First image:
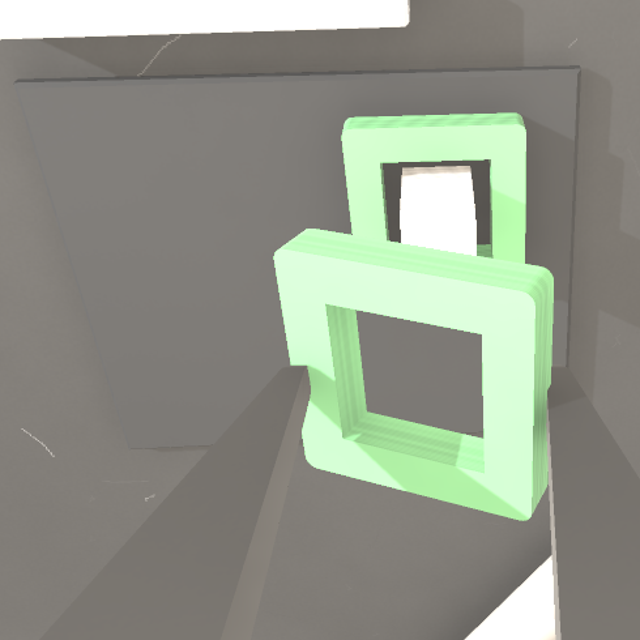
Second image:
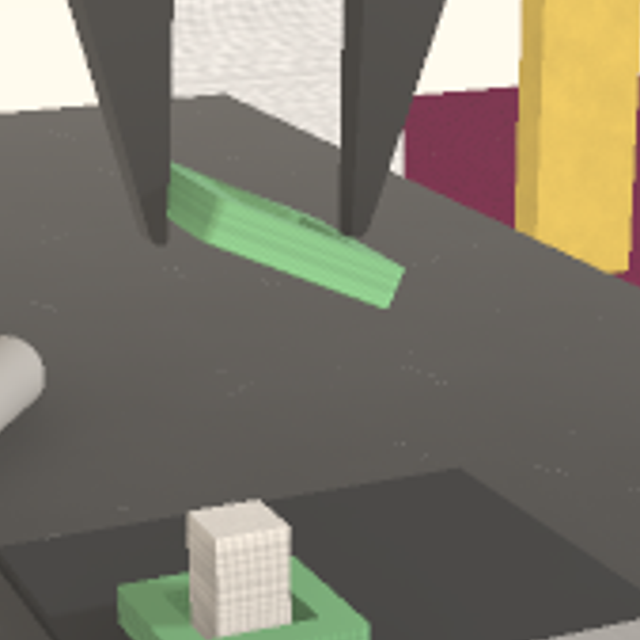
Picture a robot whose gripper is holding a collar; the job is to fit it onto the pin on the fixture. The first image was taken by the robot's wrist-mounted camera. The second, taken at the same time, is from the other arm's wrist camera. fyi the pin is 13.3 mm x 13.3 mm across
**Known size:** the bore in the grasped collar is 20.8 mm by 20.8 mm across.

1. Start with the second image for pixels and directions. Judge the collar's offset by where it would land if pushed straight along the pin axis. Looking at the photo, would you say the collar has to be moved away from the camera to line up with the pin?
Yes

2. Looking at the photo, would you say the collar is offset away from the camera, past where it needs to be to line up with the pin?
No

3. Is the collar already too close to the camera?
Yes

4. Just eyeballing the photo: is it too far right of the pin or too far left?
It's too far right.

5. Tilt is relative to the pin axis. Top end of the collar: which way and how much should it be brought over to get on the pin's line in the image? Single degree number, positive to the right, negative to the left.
-24°

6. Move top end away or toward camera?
toward
